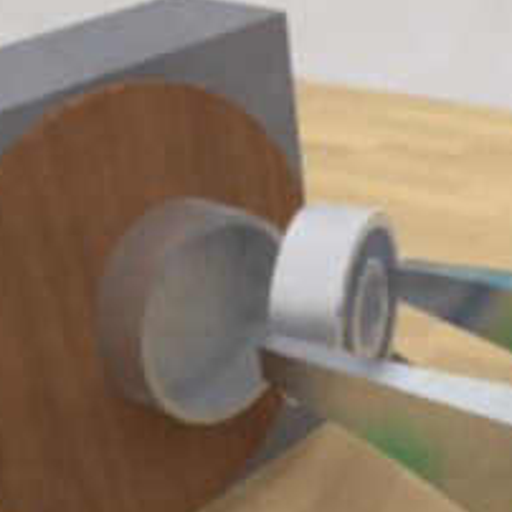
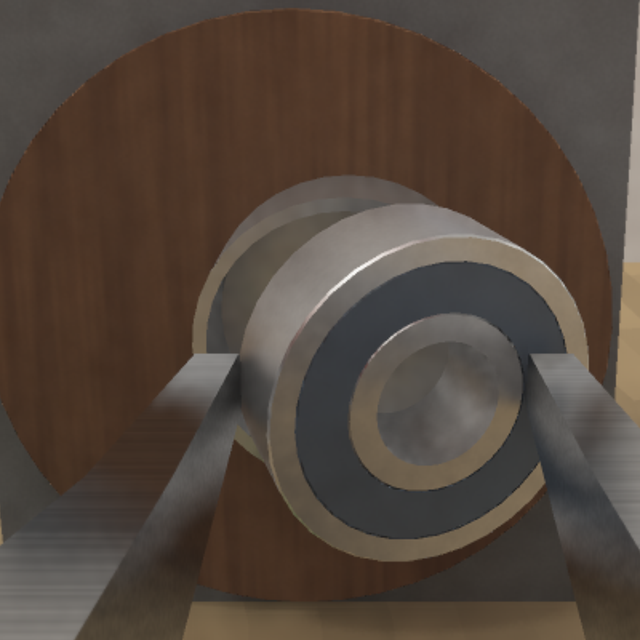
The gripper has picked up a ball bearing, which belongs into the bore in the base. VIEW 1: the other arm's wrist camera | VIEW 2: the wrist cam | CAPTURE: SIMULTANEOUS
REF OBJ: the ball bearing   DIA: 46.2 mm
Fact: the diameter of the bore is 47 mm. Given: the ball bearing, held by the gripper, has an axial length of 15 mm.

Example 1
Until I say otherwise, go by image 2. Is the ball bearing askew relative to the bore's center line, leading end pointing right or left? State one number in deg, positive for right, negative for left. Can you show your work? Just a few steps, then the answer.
Leading end at (394, 357)
10 mm back along its center line: (422, 386)
If it were straight, that would be at (395, 387)
The difference has a component of 27.5 px right
At about 7.39 px/mm, that's 27.5 / 7.39 = 3.7 mm
Its back end leans asin(3.7 / 10) = 22° that way, so its leading end points left
Final answer: -22

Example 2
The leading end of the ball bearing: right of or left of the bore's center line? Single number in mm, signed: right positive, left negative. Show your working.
Leading end at (394, 357), bore at (346, 346)
Gap along the axis ≈ 20.2 mm
Pushed straight in, it lands at (393, 307)
Its miss has a component of 45.0 px right
Scale that way ≈ 6.0 px/mm
Offset = 45.0 / 6.0 = 7.5 mm
Final answer: 7.5

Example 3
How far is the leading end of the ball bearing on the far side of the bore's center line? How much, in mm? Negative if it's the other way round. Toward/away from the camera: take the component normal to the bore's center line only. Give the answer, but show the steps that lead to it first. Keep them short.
Image 2: leading end at (394, 357), bore at (346, 346)
Image 1: leading end at (307, 304), bore at (225, 321)
Let g be the gap along the axis, d the offset away from image 2's camera, and s the offset to the right in image 2
s ≈ 7.5 mm
In image 2 it looks 0.9 mm out along the axis: 0.39 g + 0.92 d - 0.05 s = 0.9
In image 1 it looks 16.0 mm out along the axis: 0.74 g + 0.41 d + 0.54 s = 16.0
Solving: g = 20.1 mm, d = -7.1 mm
Final answer: -7.1
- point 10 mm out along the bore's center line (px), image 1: (255, 332)
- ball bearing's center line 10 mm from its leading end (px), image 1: (348, 309)
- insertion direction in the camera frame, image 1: [-0.78, -0.34, 0.52]
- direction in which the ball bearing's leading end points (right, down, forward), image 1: [-0.96, -0.15, 0.24]
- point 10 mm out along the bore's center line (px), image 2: (343, 372)
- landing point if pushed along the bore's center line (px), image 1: (245, 282)
